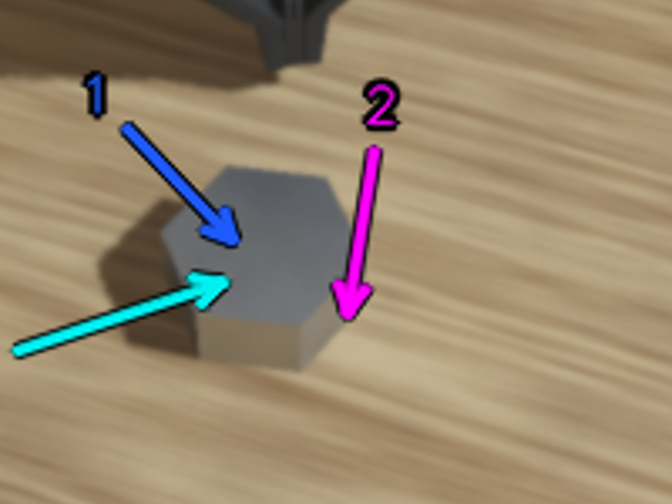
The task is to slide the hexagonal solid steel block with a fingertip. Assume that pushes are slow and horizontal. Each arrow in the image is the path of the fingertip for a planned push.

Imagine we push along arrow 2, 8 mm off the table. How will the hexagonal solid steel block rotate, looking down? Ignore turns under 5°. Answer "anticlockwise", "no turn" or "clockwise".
clockwise
